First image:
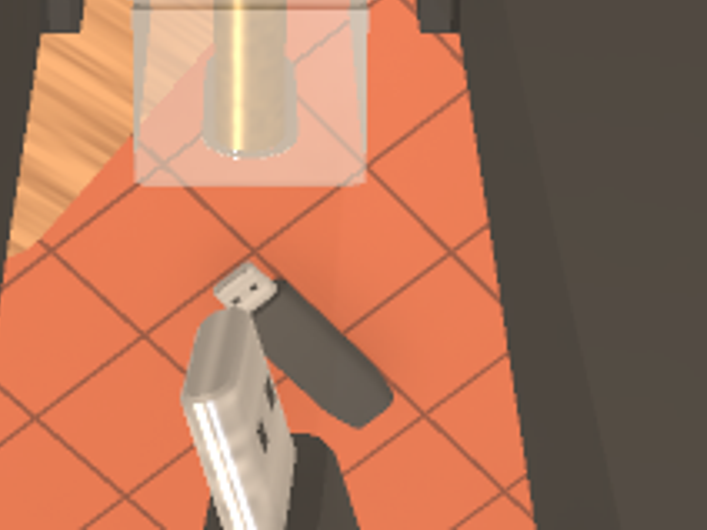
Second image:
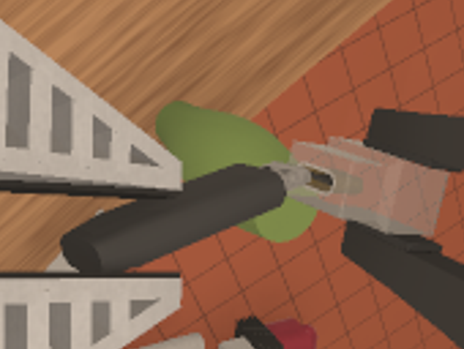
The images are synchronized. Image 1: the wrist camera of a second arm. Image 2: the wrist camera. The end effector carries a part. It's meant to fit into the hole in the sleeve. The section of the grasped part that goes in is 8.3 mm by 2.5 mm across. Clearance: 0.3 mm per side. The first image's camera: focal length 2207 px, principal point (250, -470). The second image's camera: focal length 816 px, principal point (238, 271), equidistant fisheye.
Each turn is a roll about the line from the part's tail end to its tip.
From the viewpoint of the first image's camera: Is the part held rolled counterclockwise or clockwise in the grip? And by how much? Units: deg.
Counterclockwise, 15°

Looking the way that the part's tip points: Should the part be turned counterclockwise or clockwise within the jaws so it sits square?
Counterclockwise

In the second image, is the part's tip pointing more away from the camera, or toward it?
Away

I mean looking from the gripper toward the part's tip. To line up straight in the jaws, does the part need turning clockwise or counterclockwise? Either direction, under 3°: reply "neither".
Counterclockwise

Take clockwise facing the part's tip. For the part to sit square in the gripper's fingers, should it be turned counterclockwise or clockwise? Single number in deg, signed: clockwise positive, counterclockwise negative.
15
